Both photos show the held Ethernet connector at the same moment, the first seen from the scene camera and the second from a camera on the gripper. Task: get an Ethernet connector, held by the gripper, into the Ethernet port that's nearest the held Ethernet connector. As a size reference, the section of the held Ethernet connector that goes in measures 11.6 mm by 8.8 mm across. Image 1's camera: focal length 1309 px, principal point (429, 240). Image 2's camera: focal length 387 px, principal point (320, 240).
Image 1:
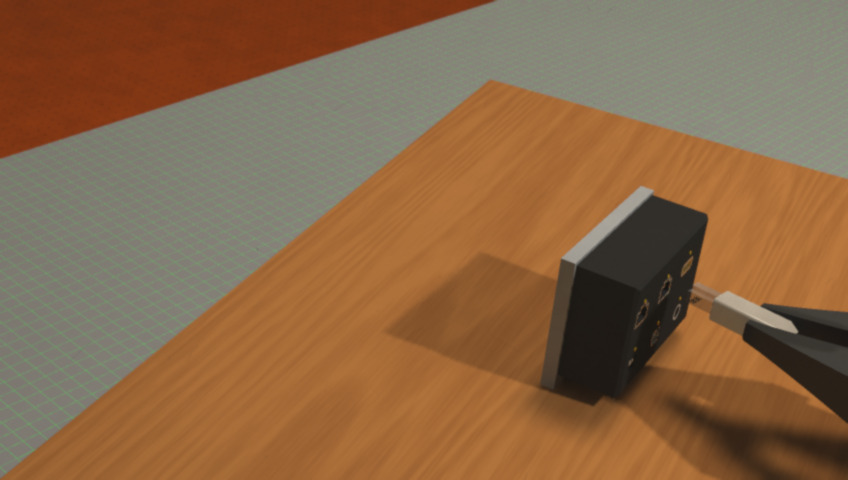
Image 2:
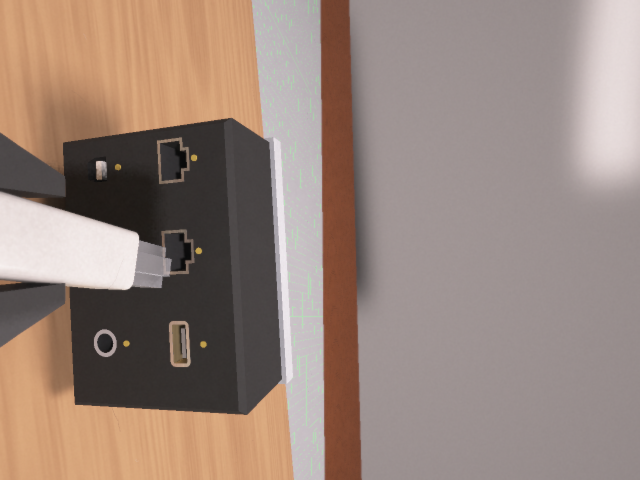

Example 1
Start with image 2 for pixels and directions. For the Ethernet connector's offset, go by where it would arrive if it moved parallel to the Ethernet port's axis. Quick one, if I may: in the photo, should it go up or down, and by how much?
Up, 4.2 mm

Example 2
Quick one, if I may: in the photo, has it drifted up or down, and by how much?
Down, 4.2 mm

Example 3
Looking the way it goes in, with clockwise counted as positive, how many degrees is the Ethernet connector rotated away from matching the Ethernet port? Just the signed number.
+3

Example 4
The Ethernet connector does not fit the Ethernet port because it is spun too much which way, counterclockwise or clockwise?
clockwise

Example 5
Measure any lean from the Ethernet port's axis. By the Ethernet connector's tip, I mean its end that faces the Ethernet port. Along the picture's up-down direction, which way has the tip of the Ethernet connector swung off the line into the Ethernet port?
Downward

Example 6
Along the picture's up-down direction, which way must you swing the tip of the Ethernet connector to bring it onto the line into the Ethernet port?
Upward

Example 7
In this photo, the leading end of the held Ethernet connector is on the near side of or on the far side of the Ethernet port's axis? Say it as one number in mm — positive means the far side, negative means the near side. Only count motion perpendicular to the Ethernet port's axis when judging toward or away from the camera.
-1.9

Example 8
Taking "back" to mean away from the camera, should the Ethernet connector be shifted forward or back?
back
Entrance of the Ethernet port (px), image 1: (665, 290)
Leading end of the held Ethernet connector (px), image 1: (692, 292)
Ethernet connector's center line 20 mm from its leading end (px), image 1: (726, 309)
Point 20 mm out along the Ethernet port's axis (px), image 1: (701, 304)
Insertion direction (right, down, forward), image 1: [-0.85, -0.33, 0.41]
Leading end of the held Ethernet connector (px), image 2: (154, 267)
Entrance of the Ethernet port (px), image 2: (175, 252)
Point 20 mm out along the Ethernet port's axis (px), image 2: (130, 254)
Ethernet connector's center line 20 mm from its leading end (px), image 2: (100, 257)
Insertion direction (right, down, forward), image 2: [0.25, 0.00, 0.97]
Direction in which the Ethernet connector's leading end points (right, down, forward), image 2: [0.24, 0.19, 0.95]
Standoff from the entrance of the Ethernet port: 13.1 mm
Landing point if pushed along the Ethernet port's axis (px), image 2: (181, 264)
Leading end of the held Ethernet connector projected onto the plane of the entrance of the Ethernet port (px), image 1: (668, 283)
